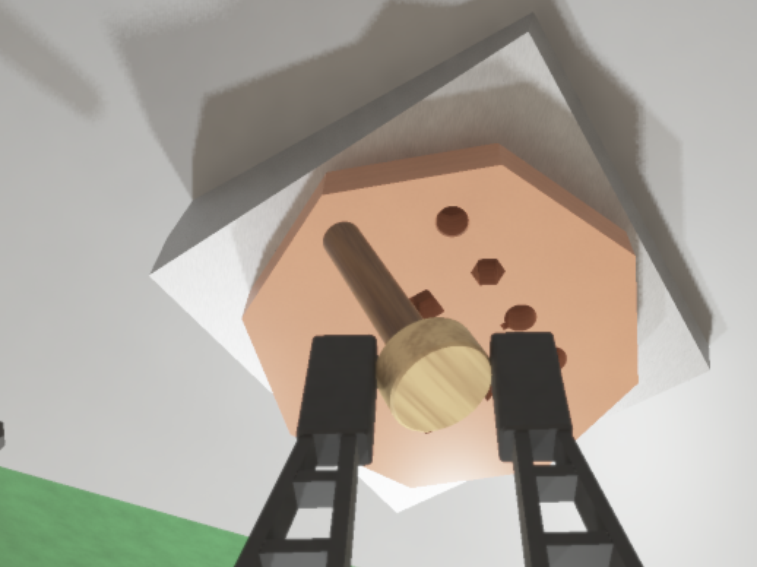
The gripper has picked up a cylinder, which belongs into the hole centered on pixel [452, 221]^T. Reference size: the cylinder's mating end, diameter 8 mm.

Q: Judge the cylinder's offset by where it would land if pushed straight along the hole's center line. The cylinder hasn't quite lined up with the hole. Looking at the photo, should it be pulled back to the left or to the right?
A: It should be pulled back to the right.
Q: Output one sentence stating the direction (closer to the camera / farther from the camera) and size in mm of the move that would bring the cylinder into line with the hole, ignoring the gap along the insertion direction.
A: Move it 17 mm farther from the camera.
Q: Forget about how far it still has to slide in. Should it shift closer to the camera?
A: No
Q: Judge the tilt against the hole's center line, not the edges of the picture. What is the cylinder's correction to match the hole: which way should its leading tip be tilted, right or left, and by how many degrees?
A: Right, 23 degrees
